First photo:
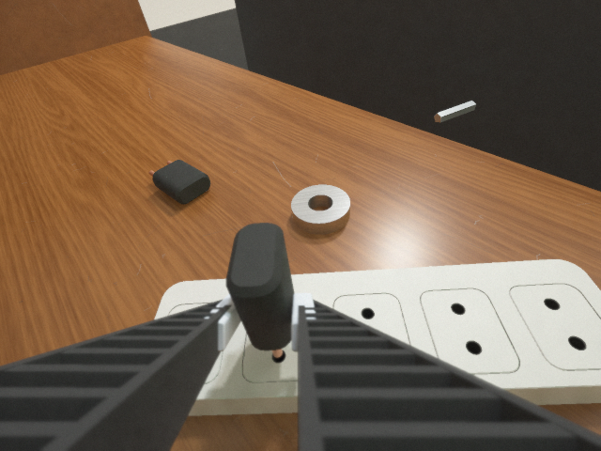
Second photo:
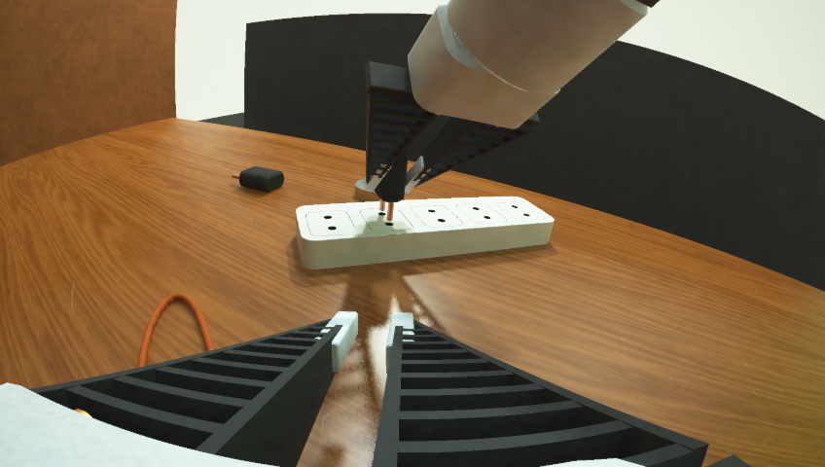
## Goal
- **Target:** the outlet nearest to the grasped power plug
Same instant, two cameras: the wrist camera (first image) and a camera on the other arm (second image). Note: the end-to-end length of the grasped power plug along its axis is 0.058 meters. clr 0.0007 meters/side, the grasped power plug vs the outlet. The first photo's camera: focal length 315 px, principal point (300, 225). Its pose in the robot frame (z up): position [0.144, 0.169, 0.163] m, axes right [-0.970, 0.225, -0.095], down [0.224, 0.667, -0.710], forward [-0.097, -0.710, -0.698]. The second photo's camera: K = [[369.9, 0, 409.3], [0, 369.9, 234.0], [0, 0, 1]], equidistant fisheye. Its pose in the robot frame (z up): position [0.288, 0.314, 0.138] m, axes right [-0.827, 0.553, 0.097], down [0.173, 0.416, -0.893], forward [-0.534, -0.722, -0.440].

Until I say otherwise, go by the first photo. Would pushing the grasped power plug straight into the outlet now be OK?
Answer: Yes. It's lined up and straight, so guide it straight in.

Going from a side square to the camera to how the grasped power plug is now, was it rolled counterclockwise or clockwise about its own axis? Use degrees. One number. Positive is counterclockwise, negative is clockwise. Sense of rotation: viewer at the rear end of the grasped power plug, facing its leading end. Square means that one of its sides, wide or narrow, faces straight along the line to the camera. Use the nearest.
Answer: -18
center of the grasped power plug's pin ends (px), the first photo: (278, 333)
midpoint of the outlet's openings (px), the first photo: (279, 336)
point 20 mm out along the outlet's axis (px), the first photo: (273, 314)
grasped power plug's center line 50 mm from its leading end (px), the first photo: (259, 266)
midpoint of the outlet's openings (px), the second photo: (385, 218)
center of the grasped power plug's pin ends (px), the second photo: (385, 215)
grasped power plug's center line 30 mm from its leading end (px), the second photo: (388, 177)
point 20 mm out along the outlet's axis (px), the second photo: (387, 194)
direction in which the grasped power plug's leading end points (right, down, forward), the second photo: [-0.10, 0.90, 0.43]
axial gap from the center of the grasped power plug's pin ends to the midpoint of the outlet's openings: 3 mm
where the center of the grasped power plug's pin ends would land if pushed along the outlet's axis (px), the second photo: (385, 218)
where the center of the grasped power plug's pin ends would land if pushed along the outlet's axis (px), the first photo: (279, 336)
